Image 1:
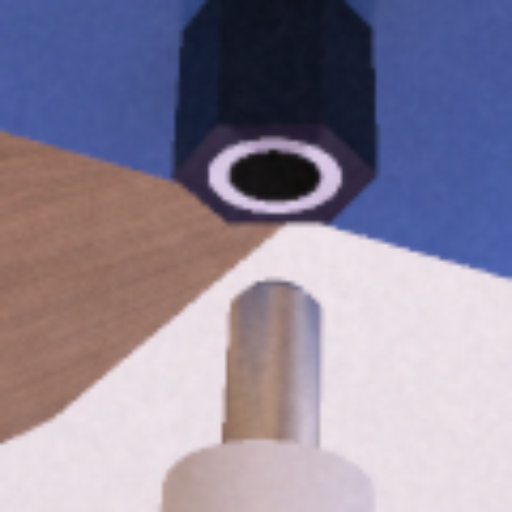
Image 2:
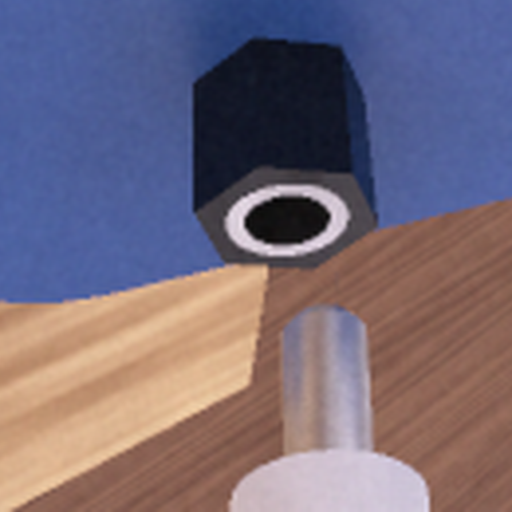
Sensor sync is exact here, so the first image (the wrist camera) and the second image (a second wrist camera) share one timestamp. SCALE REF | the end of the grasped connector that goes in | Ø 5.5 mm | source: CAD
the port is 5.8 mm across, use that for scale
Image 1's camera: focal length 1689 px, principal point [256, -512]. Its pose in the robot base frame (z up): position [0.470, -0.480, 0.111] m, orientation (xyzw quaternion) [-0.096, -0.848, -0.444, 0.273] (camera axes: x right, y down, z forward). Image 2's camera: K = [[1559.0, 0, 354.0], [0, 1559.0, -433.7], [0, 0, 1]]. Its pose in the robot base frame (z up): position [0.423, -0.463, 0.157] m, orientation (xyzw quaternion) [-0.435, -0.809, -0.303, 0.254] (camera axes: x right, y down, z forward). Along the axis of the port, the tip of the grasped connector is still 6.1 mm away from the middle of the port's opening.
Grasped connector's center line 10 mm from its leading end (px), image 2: [329, 482]
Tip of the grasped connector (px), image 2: [324, 321]
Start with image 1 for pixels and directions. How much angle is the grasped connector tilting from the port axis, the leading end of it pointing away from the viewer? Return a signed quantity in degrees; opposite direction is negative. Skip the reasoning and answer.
2
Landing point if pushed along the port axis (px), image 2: [317, 234]
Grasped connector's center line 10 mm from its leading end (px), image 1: [270, 473]
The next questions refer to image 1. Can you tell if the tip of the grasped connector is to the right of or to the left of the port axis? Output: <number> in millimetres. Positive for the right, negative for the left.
0.2
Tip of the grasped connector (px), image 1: [276, 297]
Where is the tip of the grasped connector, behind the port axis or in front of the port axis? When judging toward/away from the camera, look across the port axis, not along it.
Behind
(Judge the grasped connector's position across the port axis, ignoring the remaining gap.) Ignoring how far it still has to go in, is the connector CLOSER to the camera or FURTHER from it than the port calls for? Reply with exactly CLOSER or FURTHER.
FURTHER
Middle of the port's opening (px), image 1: [274, 176]
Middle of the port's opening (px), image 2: [287, 220]
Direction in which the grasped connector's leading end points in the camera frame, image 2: [-0.05, -0.56, 0.83]
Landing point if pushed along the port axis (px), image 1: [277, 200]
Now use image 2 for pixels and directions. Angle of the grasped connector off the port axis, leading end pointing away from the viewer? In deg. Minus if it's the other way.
1
